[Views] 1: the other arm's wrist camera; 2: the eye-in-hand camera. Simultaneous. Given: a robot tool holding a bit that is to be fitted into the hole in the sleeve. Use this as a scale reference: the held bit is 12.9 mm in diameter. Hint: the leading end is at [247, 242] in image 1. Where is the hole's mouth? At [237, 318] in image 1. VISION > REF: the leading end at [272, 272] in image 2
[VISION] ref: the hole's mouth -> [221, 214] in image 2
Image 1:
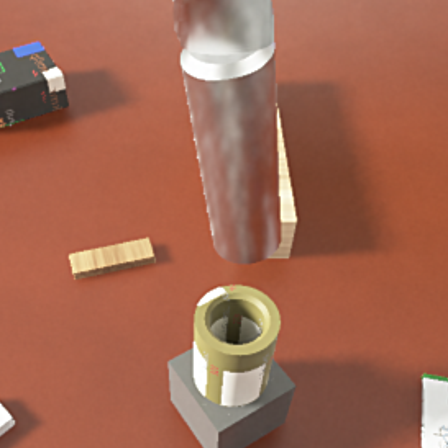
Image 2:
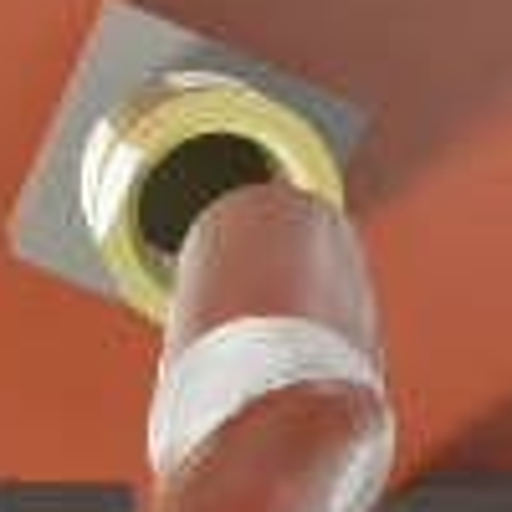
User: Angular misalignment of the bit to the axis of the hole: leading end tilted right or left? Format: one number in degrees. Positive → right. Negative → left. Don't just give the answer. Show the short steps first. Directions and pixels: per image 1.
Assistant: Leading end at [247, 242]
30 mm back along its center line: [232, 107]
If it were straight, that would be at [263, 105]
The difference has a component of 30.3 px left
At about 6.74 px/mm, that's 30.3 / 6.74 = 4.5 mm
Its back end leans asin(4.5 / 30) = 9° that way, so its leading end points right
Answer: 9

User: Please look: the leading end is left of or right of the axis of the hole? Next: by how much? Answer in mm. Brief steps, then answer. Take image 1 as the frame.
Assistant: Leading end at [247, 242], hole at [237, 318]
Gap along the axis ≈ 27.1 mm
Pushed straight in, it lands at [238, 322]
Its miss has a component of 1.6 px right
Scale that way ≈ 4.33 px/mm
Offset = 1.6 / 4.33 = 0.4 mm
Answer: right, 0.4 mm

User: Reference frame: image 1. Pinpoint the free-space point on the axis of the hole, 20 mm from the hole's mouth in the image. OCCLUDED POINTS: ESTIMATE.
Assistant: [243, 262]

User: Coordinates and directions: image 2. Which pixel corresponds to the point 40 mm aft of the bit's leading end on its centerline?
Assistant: [271, 443]

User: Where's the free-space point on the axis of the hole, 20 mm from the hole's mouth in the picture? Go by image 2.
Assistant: [249, 247]

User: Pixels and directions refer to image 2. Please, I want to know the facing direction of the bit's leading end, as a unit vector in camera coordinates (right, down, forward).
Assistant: [0.02, -0.07, 1.00]

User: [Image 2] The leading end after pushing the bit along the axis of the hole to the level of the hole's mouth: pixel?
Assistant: [231, 224]
